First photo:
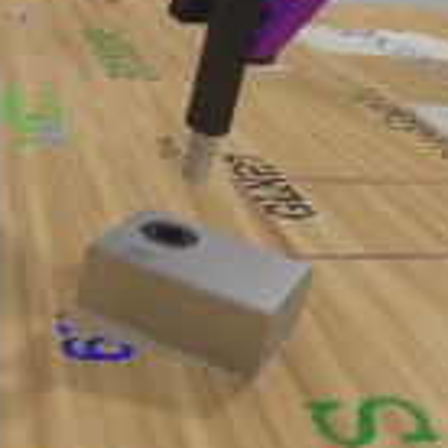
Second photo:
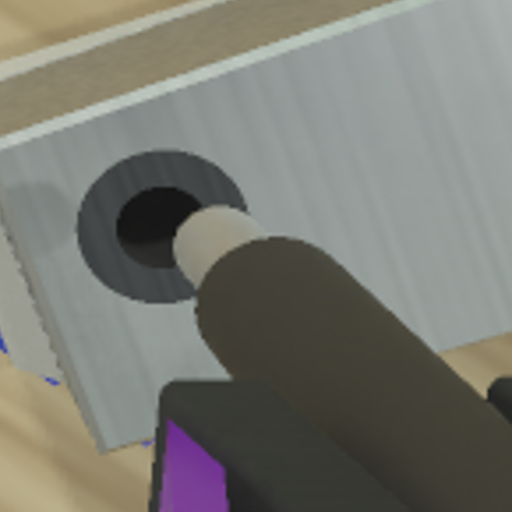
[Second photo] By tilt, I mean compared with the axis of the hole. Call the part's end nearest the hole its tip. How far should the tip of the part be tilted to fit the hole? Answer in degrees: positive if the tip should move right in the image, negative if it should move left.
+2°
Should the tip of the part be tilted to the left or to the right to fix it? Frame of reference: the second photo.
The tip should be tilted to the right.
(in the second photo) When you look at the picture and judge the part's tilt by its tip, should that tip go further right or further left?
The tip should go further right.
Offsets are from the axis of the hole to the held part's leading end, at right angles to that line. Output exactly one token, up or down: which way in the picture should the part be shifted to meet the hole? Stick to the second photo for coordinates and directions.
down
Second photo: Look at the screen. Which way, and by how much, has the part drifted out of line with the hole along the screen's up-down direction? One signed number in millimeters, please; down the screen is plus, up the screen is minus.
-3 mm
